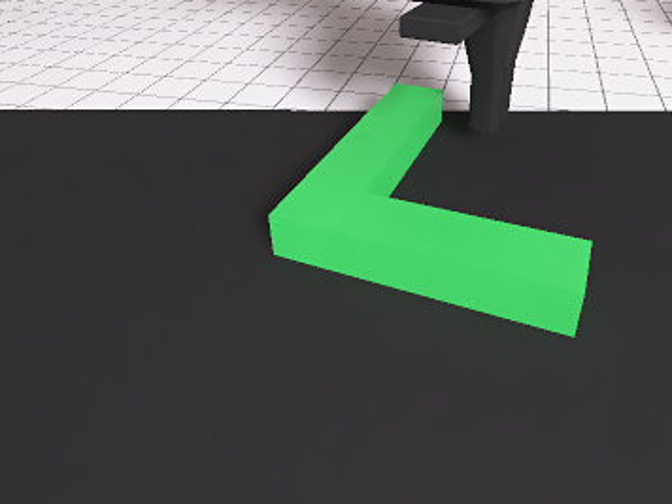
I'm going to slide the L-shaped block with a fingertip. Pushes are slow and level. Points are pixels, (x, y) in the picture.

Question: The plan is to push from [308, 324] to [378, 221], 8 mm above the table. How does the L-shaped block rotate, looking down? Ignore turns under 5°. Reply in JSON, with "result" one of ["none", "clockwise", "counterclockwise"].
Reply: {"result": "none"}
